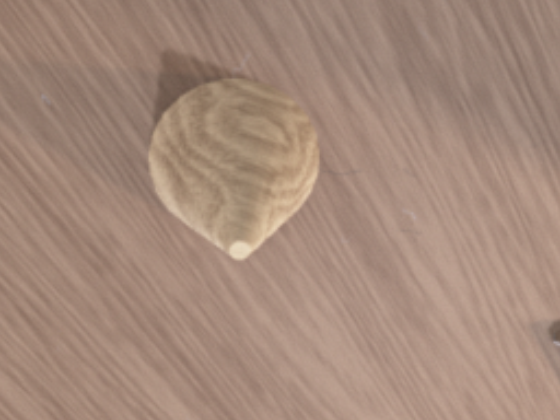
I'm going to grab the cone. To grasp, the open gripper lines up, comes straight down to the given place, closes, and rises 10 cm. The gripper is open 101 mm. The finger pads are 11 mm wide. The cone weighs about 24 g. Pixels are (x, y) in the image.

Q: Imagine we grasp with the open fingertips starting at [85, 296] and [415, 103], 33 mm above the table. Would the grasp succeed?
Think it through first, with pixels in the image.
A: Way in: clear.
The fingers overlap it by 20 mm from their tips.
Width at the pads: 21 mm
Once gripped, the pads press on it about 25° from head-on.
Weight: about 24 g
Center of mass: [235, 182], 1 mm horizontally from the middle of where it's gripped
The pads can hold that.
Answer: Yes.
